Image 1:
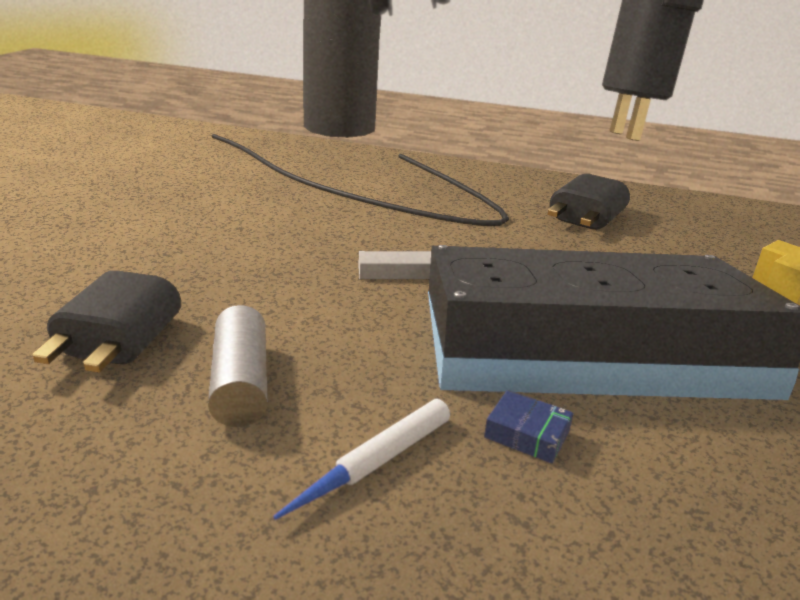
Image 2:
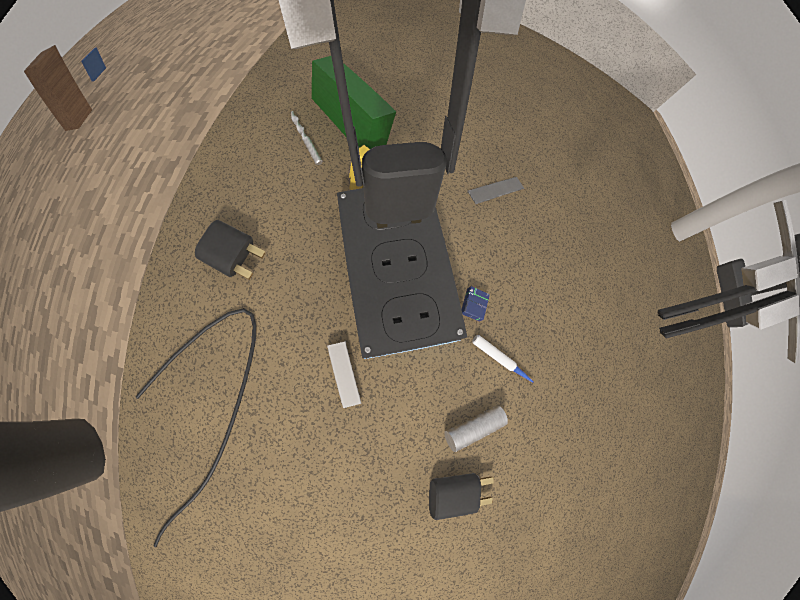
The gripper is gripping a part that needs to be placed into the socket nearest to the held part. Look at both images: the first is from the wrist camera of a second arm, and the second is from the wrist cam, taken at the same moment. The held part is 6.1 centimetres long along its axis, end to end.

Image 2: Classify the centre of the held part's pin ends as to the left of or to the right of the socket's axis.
Left

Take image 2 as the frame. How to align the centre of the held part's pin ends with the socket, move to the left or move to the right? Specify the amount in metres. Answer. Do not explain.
Right, 0.0037 m

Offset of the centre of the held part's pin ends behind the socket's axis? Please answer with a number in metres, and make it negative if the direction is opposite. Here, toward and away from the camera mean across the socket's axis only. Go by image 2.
0.0025

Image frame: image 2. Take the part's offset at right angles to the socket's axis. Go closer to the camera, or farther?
Closer.

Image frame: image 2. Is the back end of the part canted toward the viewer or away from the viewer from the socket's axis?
Away
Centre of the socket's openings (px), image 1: (597, 275)
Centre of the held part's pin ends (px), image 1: (623, 136)
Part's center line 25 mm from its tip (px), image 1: (639, 76)
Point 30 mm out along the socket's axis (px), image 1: (606, 211)
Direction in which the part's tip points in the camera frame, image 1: [-0.14, 0.93, 0.35]
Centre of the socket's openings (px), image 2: (399, 260)
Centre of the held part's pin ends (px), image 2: (398, 223)
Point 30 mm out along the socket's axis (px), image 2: (401, 246)
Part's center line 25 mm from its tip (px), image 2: (401, 200)
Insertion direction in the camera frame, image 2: [-0.05, 0.21, 0.98]
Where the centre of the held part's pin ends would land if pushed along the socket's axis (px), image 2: (395, 257)
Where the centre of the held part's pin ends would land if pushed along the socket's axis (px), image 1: (602, 274)
